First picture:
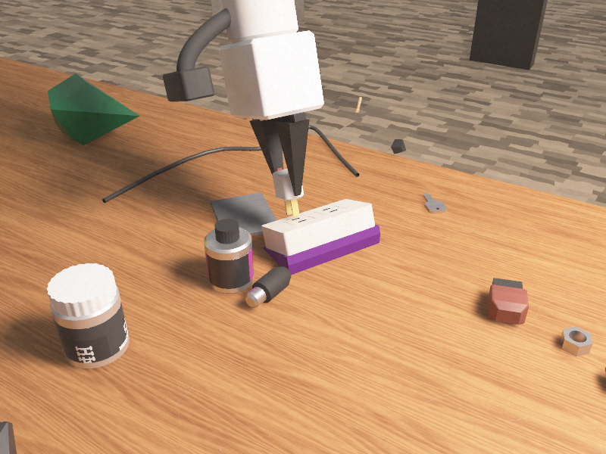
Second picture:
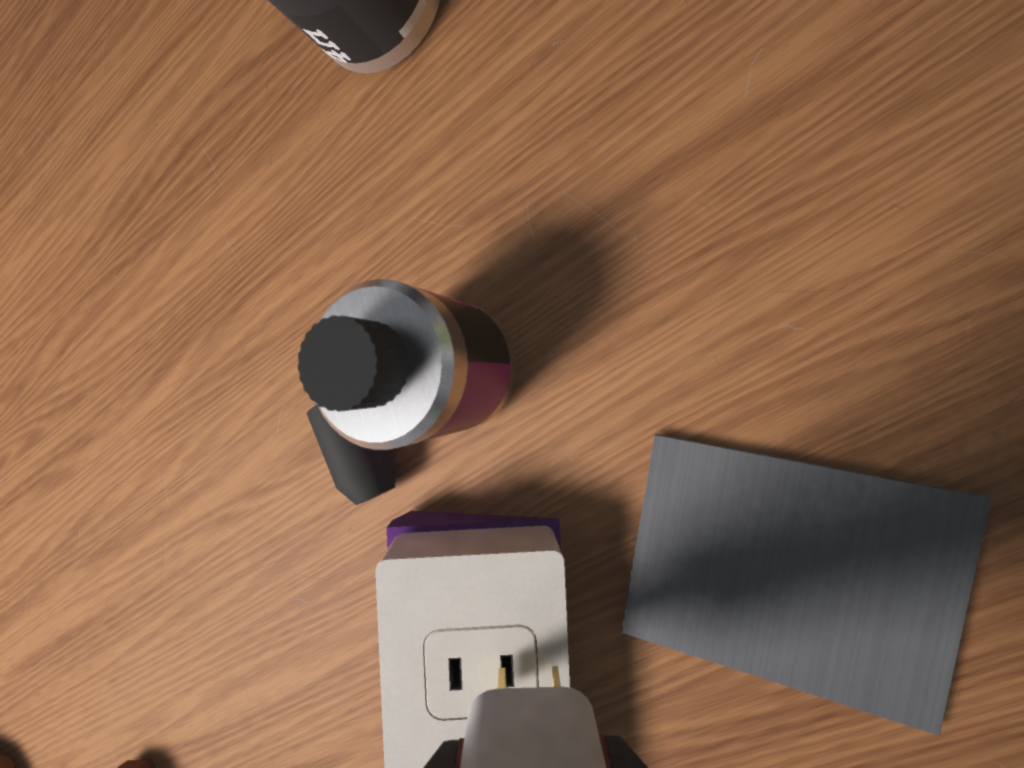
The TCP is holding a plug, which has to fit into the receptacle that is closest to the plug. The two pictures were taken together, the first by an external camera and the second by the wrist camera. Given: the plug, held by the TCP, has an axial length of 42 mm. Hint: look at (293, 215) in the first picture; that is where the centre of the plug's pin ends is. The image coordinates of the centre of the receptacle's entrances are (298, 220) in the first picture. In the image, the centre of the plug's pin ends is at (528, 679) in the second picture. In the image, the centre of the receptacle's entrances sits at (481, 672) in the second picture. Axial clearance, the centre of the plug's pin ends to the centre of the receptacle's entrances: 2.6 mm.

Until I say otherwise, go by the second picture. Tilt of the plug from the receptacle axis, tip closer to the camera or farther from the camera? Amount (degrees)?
1 degree closer
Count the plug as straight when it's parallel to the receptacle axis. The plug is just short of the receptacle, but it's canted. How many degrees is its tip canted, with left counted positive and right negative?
-2°
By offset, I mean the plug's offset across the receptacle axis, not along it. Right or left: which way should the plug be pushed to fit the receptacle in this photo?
It should be pushed to the left.
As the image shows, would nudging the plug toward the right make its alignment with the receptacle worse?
Yes
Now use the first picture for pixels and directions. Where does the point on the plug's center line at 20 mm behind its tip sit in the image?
(289, 194)
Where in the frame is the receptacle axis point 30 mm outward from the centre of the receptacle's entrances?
(292, 187)
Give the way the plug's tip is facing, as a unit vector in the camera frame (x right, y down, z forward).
[0.15, 0.95, 0.28]
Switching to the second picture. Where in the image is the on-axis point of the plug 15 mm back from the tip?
(530, 723)
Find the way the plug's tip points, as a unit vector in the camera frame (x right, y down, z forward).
[0.02, -0.02, 1.00]
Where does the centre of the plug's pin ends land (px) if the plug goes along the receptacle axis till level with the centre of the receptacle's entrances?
(528, 672)
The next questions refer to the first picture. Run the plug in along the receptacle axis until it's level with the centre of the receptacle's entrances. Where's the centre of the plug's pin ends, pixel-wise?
(293, 218)
